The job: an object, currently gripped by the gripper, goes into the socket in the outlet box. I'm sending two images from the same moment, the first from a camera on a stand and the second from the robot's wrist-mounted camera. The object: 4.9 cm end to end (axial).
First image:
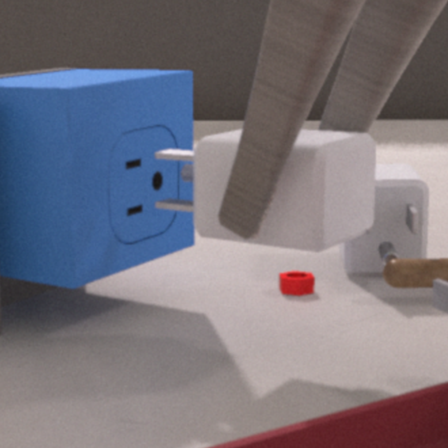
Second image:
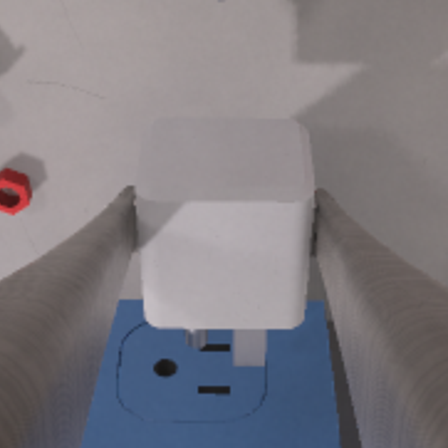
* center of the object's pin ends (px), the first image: (172, 175)
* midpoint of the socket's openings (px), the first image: (145, 184)
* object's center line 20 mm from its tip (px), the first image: (239, 181)
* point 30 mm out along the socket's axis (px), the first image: (241, 193)
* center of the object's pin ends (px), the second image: (224, 342)
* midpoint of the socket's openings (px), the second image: (191, 368)
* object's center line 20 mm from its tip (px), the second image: (224, 272)
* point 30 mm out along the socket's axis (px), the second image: (189, 271)
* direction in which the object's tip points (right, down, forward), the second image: [-0.01, 0.83, 0.56]
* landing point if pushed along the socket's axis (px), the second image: (223, 383)
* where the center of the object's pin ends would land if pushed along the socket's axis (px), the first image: (129, 172)

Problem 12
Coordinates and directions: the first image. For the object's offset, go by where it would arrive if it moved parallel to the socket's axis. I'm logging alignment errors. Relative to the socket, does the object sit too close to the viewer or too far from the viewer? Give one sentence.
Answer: It sits too close to the viewer.

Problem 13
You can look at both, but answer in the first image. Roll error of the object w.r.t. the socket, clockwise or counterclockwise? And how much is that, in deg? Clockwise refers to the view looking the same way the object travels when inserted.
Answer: 0.8° clockwise

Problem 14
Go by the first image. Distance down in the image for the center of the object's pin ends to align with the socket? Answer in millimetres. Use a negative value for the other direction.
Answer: 2.9

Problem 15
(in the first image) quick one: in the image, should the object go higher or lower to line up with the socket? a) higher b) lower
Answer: b

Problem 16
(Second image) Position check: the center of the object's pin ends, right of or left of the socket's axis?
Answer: right
